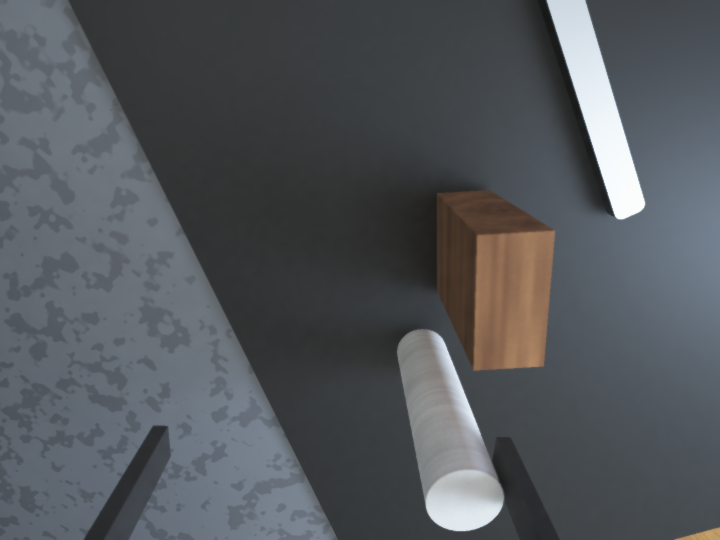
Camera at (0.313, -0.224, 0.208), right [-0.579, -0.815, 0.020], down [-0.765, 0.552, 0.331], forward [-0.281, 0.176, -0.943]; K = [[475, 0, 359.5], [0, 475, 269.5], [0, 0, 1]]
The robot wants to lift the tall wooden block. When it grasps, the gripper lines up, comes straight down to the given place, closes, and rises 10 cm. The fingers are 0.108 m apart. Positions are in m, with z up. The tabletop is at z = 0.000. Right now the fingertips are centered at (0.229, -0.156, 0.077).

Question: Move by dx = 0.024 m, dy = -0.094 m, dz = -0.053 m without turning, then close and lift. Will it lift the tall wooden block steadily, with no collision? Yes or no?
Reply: Yes

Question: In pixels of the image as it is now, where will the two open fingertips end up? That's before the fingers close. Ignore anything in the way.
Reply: (358, 188) and (632, 202)
